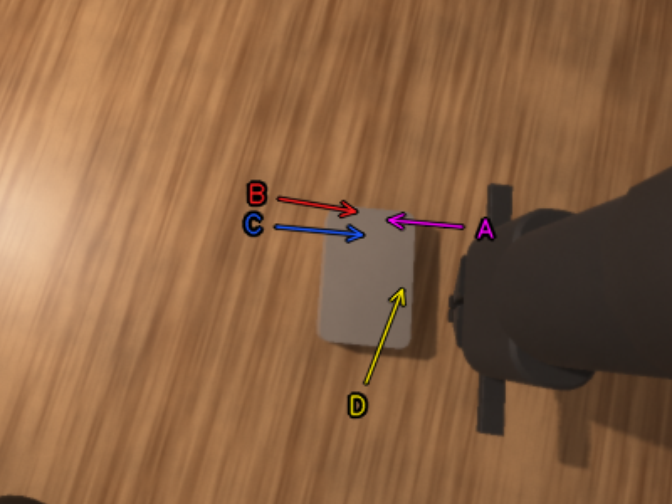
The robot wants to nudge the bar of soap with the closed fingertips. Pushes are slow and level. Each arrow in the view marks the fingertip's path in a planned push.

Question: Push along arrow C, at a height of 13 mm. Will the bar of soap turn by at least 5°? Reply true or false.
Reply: true
